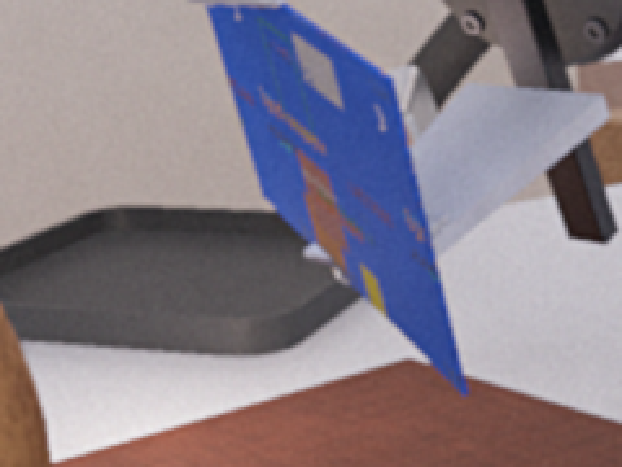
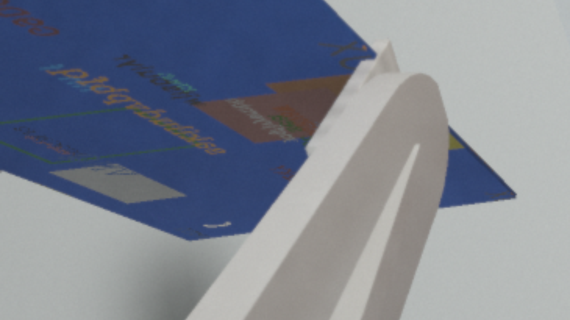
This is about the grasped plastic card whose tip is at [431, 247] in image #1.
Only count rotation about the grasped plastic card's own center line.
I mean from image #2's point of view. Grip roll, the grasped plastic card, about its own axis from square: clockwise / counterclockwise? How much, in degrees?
counterclockwise, 7°
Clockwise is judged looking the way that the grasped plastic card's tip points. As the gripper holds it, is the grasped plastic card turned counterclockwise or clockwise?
counterclockwise
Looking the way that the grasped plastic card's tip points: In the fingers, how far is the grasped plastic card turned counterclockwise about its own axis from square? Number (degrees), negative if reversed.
7
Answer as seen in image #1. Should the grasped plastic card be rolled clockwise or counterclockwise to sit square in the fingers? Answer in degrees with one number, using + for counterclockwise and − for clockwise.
7
